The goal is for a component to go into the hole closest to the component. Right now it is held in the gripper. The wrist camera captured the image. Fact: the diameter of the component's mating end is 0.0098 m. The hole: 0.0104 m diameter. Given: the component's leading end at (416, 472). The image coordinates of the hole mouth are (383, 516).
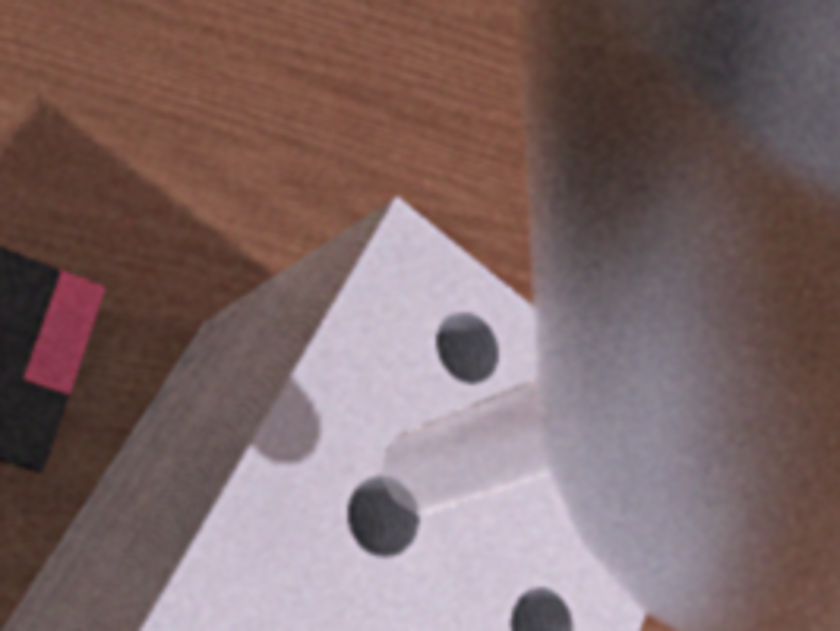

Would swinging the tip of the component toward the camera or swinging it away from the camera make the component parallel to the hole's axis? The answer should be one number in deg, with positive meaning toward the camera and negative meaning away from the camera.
0.0

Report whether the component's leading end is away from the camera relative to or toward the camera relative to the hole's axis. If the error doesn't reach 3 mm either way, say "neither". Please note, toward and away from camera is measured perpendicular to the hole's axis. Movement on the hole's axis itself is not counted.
toward

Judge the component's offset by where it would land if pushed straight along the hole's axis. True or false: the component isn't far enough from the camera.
True
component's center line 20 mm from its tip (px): (516, 435)
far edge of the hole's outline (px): (417, 504)
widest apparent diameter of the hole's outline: 83 px
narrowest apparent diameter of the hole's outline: 71 px
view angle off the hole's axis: 31.7°
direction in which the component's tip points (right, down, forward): [-0.64, 0.30, 0.71]
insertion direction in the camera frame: [-0.64, 0.30, 0.71]
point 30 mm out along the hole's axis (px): (522, 470)
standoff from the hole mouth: 16.7 mm
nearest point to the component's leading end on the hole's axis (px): (456, 492)
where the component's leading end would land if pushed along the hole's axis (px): (345, 498)
